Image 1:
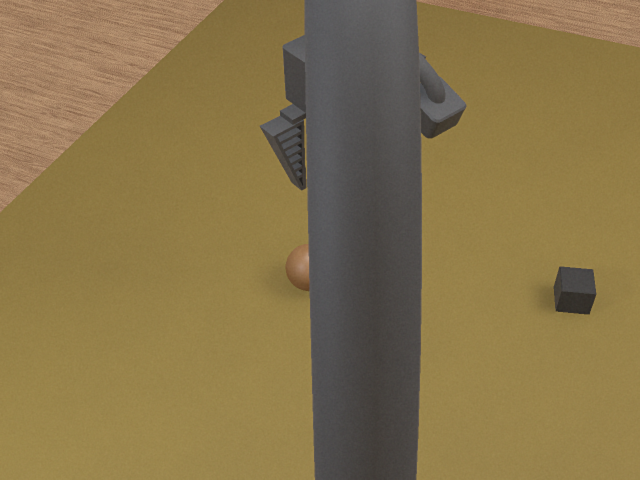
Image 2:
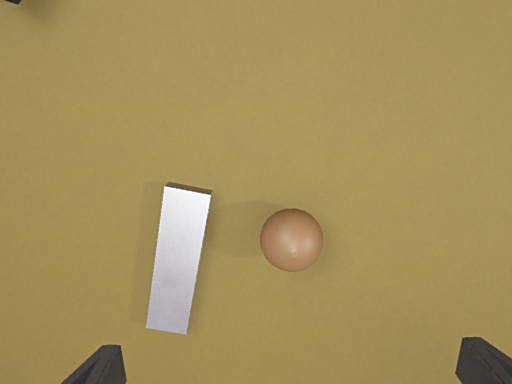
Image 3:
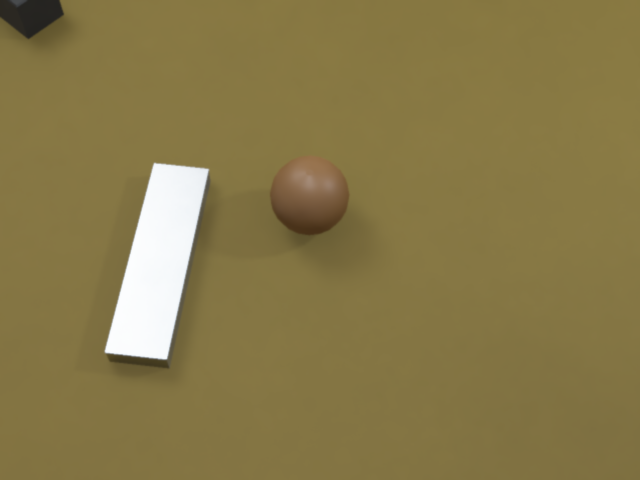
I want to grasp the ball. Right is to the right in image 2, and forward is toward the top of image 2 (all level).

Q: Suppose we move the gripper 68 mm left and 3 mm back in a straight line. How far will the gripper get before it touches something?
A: All the way
